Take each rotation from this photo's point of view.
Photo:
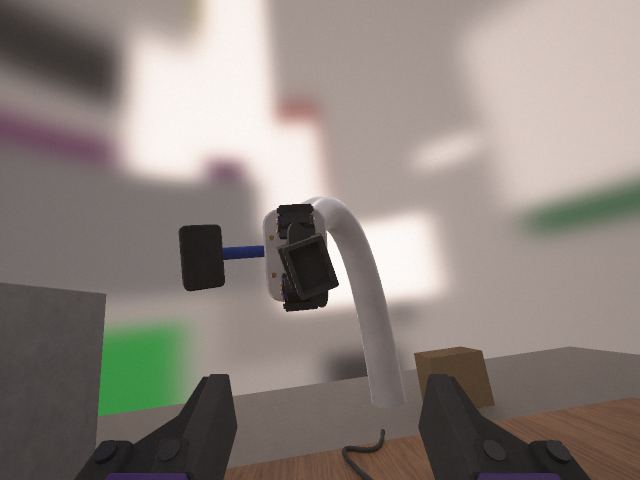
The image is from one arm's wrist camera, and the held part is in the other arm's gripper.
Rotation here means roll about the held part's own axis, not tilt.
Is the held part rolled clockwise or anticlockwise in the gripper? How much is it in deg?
Anticlockwise, 16 deg
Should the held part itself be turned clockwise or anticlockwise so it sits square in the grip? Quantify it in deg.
Clockwise, 16 deg
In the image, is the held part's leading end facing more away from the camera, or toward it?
Toward
